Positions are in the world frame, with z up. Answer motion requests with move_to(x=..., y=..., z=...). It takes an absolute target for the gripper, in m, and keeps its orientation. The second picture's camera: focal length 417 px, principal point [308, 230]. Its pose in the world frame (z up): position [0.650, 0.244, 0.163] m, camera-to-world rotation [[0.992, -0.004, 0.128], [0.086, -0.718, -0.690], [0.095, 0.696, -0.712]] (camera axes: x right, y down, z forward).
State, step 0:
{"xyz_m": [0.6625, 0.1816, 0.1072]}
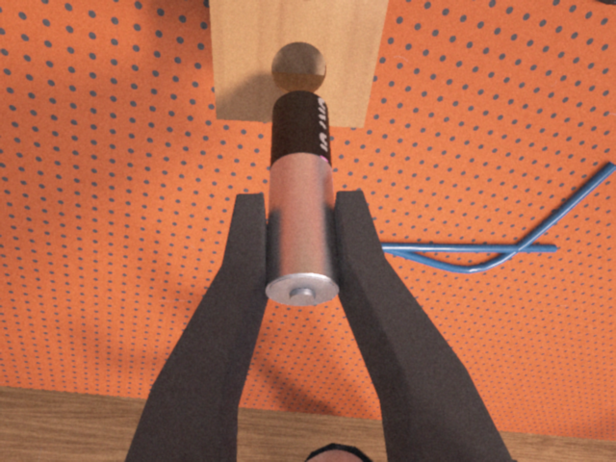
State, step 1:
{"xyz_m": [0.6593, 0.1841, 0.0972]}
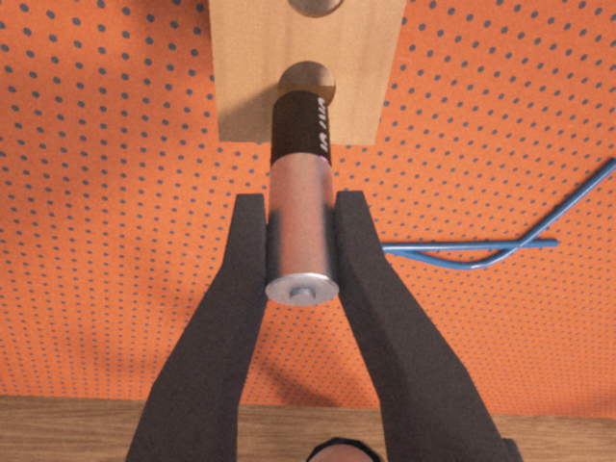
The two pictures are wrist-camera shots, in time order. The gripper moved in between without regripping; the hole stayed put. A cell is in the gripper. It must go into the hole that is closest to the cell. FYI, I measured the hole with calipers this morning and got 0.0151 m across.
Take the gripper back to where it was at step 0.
move_to(x=0.6625, y=0.1816, z=0.1072)
